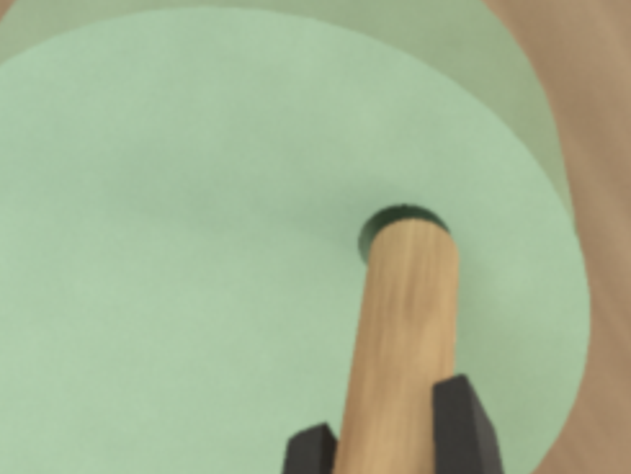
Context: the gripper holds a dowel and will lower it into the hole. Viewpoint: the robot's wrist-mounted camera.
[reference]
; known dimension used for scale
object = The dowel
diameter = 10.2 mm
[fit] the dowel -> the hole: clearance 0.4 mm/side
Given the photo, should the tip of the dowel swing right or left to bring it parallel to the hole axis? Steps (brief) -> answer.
Tip at (414, 259)
30 mm back along its center line: (397, 418)
If it were straight, that would be at (414, 427)
The difference has a component of 17.6 px left
At about 10.59 px/mm, that's 17.6 / 10.59 = 1.7 mm
Its tail end leans asin(1.7 / 30) = 3° that way, so its tip points right
Answer: left
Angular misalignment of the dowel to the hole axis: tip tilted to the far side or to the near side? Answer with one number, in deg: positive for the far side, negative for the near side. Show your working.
Tip at (414, 259)
30 mm back along its center line: (397, 418)
If it were straight, that would be at (414, 427)
The difference has a component of 9.0 px to the near side
At about 8.27 px/mm, that's 9.0 / 8.27 = 1.1 mm
Its tail end leans asin(1.1 / 30) = 2° that way, so its tip points to the far side
Answer: 2
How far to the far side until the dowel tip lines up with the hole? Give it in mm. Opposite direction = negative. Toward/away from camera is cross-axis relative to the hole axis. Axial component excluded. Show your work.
Tip at (414, 259), hole at (405, 244)
Gap along the axis ≈ 4.9 mm
Pushed straight in, it lands at (414, 236)
Its miss has a component of 8.0 px to the near side
Scale that way ≈ 7.32 px/mm
Offset = 8.0 / 7.32 = 1.1 mm
Answer: 1.1
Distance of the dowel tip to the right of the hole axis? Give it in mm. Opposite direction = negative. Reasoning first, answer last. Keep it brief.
Tip at (414, 259), hole at (405, 244)
Gap along the axis ≈ 4.9 mm
Pushed straight in, it lands at (414, 236)
Its miss has a component of 9.0 px right
Scale that way ≈ 8.58 px/mm
Offset = 9.0 / 8.58 = 1.0 mm
Answer: 1.0
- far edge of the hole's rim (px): (405, 284)
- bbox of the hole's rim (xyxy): [358, 204, 451, 283]
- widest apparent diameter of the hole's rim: 94 px
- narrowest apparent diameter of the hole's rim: 79 px
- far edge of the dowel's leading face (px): (413, 297)
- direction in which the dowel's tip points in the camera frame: [0.01, -0.50, 0.86]
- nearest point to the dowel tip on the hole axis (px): (404, 267)
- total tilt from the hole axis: 4 degrees
